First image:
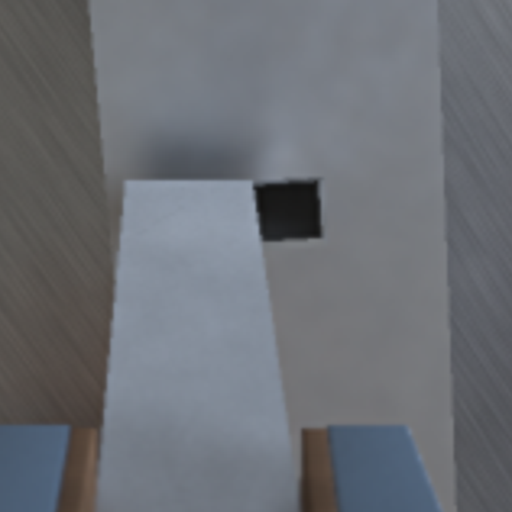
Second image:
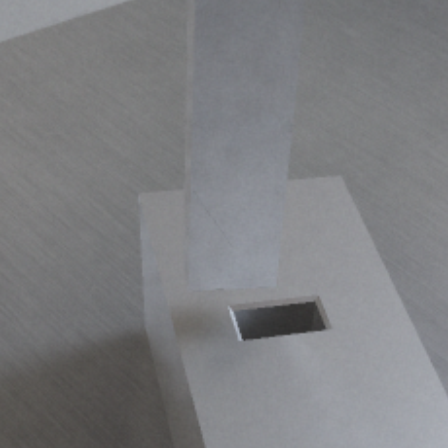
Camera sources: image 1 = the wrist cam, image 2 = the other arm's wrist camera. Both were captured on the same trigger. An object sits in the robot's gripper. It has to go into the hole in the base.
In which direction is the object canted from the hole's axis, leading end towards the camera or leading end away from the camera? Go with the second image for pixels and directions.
towards

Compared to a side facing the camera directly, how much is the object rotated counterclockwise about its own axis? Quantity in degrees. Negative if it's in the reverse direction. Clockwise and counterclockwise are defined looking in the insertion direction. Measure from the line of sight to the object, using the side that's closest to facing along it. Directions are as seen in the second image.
11

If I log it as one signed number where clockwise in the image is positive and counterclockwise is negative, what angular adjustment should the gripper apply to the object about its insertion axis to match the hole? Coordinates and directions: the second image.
-4°

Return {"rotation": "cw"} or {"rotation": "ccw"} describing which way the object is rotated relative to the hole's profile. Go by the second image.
{"rotation": "cw"}

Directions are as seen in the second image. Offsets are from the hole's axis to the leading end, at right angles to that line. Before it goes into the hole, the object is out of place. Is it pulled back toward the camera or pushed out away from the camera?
Pushed out

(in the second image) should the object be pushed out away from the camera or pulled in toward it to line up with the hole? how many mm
pulled in toward the camera, 2.4 mm

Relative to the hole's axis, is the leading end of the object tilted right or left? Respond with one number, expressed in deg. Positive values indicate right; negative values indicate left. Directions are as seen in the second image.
-1

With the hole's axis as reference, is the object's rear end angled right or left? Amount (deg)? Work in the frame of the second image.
1 degree right
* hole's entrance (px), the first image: (259, 215)
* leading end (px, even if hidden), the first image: (188, 208)
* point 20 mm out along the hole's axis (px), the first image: (263, 267)
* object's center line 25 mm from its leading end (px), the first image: (190, 271)
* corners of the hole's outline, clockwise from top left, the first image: (196, 190), (319, 183), (322, 240), (200, 248)
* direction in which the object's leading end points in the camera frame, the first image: [-0.03, -0.21, 0.98]
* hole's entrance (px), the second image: (280, 317)
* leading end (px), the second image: (229, 277)
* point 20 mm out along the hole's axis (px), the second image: (285, 247)
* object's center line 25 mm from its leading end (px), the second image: (235, 180)
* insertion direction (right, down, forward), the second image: [-0.09, 0.66, 0.75]
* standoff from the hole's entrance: 8.6 mm
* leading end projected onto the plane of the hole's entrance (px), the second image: (228, 306)
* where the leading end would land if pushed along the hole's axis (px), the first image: (190, 188)

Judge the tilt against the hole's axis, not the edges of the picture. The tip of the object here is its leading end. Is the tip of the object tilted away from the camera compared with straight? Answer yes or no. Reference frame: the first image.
yes

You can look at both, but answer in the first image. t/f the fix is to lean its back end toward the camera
false
